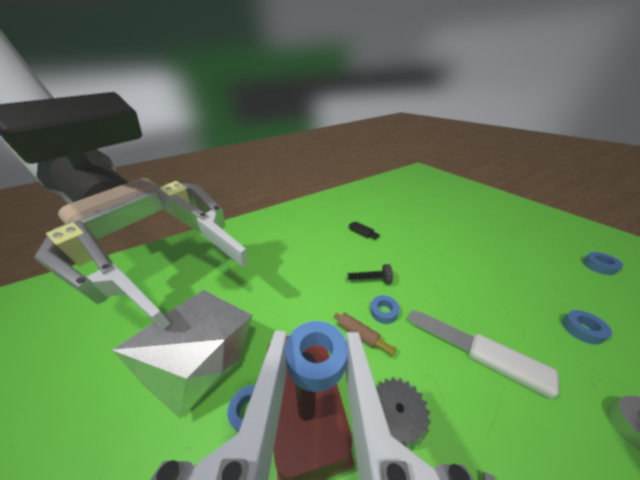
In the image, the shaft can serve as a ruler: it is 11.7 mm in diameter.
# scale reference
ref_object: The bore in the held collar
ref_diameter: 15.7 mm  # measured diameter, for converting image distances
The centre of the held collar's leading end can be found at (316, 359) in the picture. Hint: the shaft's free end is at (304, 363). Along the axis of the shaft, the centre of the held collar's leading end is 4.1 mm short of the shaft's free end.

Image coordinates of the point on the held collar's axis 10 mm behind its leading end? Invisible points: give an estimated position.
(316, 348)

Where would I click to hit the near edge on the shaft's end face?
(304, 375)

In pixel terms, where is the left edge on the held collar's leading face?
(286, 360)

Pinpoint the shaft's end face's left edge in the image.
(293, 363)

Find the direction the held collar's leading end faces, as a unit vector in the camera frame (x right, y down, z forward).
[-0.02, 0.84, 0.54]

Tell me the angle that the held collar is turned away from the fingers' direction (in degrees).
72.7 degrees

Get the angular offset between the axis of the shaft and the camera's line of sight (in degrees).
26.1 degrees

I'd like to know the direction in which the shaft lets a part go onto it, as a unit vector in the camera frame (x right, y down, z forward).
[-0.02, 0.81, 0.58]

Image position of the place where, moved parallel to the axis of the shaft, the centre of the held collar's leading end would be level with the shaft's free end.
(316, 364)

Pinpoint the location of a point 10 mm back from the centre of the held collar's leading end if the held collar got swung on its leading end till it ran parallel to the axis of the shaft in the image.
(316, 349)

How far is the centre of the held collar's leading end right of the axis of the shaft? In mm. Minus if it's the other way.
5.7

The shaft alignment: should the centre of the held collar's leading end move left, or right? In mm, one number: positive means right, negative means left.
-5.7

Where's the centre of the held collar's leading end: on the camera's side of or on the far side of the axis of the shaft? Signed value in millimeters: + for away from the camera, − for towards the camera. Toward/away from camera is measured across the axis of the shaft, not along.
-0.5

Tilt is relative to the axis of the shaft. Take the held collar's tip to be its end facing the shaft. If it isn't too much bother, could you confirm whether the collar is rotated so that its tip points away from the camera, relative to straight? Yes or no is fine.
No

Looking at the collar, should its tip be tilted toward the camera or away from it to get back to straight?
away
